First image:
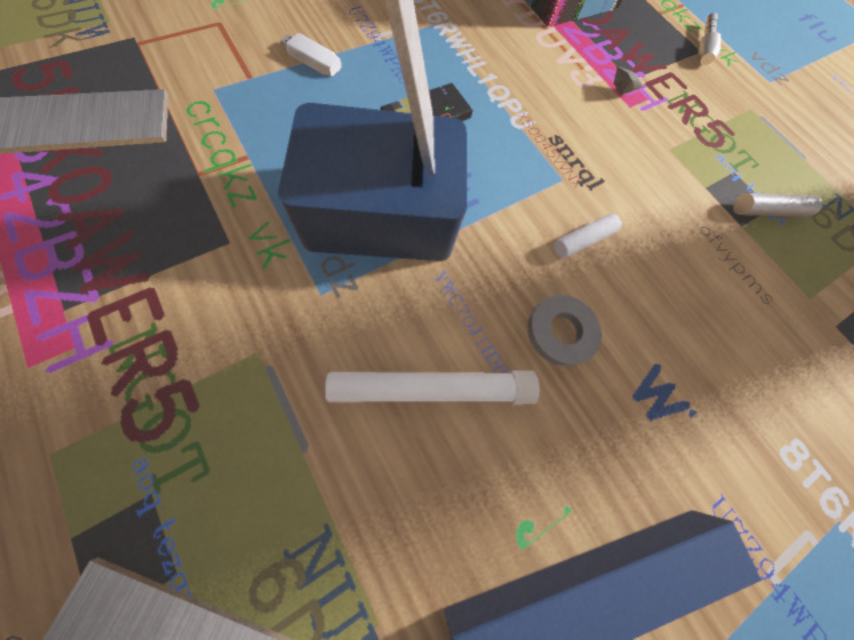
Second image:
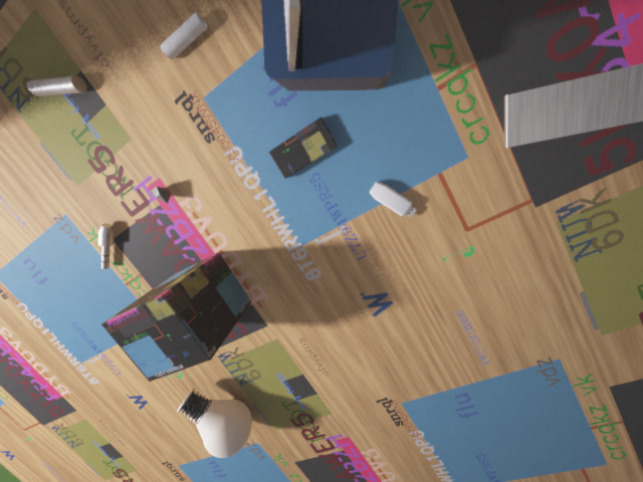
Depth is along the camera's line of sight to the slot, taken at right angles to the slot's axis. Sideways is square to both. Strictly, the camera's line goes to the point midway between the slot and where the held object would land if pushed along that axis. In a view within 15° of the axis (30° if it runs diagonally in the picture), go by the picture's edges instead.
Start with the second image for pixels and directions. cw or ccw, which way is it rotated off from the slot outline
ccw
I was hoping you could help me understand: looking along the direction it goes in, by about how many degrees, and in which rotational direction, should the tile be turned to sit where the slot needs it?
2.9° clockwise
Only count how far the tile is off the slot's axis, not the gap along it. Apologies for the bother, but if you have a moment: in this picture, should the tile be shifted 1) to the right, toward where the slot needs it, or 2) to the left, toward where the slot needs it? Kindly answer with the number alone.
1
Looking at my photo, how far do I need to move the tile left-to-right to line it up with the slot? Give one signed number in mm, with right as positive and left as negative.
+5.0 mm
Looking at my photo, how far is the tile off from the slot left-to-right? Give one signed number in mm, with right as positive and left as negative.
-5.0 mm
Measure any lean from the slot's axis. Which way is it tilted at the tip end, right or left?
left
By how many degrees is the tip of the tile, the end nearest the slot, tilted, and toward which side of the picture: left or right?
11.7° to the left
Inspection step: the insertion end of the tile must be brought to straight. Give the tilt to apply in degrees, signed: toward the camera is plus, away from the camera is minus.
9.6°
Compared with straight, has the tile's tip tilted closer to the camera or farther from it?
Farther from the camera.
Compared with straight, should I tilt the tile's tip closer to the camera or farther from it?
Closer to the camera.
